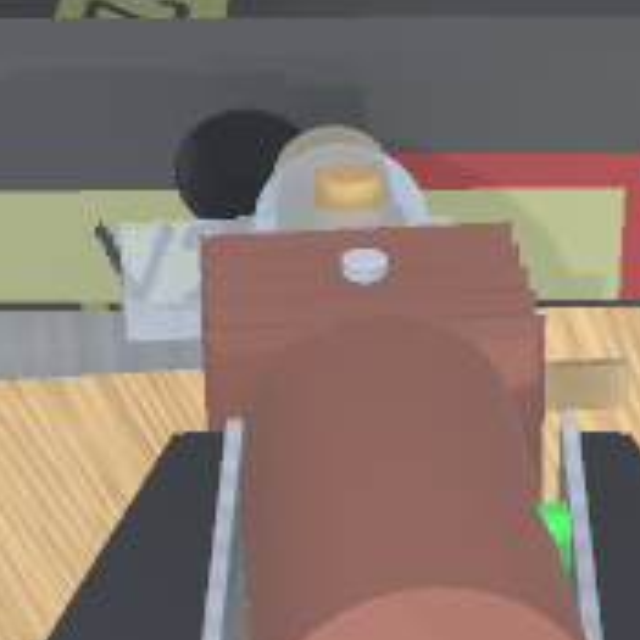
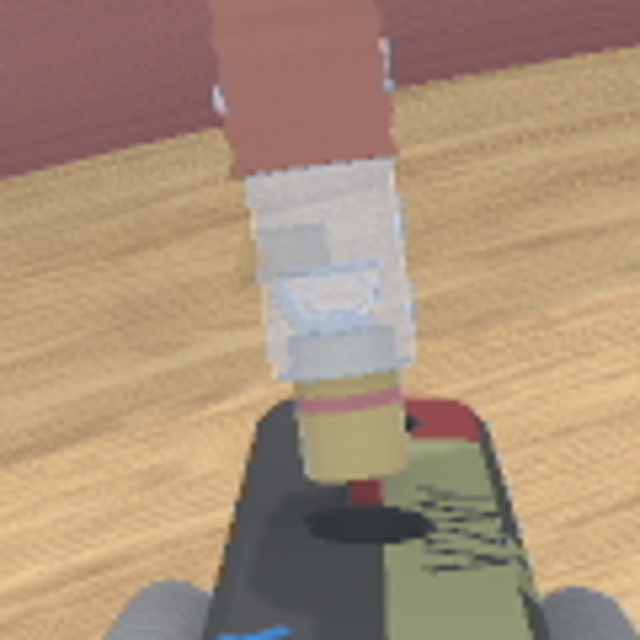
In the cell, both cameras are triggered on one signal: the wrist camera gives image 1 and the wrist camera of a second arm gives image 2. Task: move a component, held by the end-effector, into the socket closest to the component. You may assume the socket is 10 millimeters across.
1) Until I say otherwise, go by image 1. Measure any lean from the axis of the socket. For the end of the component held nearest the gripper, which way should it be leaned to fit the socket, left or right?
left
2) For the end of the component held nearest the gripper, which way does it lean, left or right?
right
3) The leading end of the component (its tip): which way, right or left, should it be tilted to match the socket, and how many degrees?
Right, 4°
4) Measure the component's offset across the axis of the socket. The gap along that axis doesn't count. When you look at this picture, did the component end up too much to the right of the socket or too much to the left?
right
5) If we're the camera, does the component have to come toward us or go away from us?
away from us
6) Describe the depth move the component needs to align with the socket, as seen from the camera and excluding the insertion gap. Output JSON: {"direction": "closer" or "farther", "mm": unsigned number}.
{"direction": "farther", "mm": 1.5}
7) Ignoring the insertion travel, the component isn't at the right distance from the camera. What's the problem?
It's too close to the camera.
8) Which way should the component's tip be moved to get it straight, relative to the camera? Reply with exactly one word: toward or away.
toward
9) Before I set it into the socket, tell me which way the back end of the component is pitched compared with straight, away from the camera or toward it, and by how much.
Toward the camera by 9°
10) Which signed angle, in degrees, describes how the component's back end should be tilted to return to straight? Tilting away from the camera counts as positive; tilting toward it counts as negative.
+9°
